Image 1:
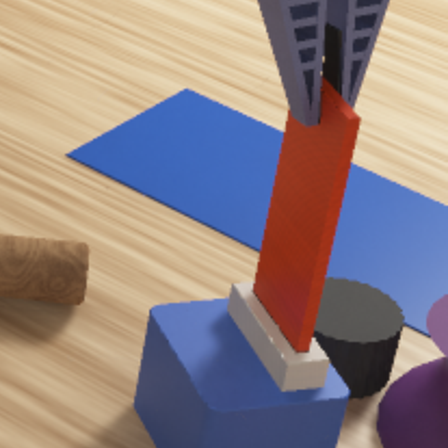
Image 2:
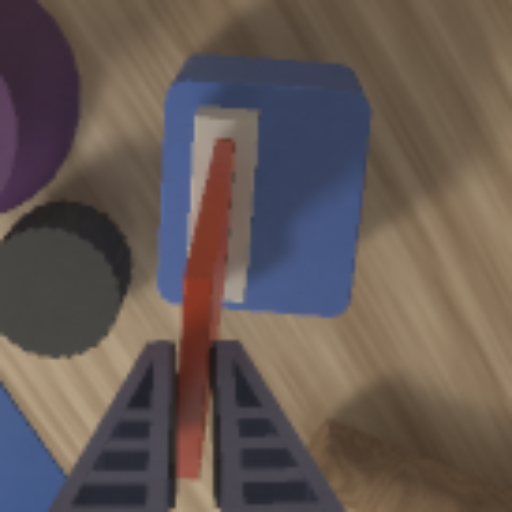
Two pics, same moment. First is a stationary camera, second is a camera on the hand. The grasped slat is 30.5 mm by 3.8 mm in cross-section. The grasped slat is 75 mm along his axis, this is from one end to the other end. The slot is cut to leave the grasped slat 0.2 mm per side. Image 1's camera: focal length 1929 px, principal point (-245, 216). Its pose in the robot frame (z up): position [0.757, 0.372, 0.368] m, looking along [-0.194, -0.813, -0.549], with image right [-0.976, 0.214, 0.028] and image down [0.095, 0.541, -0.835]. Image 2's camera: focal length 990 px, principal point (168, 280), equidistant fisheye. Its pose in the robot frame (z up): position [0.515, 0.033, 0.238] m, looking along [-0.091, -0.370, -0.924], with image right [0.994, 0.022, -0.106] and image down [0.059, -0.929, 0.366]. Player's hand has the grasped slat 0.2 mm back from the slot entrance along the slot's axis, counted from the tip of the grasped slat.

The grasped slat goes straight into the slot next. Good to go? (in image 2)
Yes. It's lined up and straight, so push it straight in.

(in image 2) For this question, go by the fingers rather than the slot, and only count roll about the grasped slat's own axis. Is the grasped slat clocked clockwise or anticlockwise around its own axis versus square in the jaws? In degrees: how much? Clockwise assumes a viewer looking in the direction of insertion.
3.9° clockwise
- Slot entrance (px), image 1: (279, 320)
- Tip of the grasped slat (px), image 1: (280, 320)
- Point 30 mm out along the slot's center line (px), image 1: (299, 233)
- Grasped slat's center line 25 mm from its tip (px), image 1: (295, 247)
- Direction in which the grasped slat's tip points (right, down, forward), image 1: [-0.02, 0.84, 0.55]
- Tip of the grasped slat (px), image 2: (220, 211)
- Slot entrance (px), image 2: (220, 212)
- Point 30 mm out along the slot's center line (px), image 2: (210, 263)
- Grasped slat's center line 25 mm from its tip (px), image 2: (213, 254)
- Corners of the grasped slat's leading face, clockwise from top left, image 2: (215, 138), (234, 139), (225, 281), (207, 280)
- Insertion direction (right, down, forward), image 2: [0.11, -0.37, 0.92]
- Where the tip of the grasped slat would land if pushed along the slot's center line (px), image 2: (220, 211)
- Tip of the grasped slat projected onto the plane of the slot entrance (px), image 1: (280, 320)
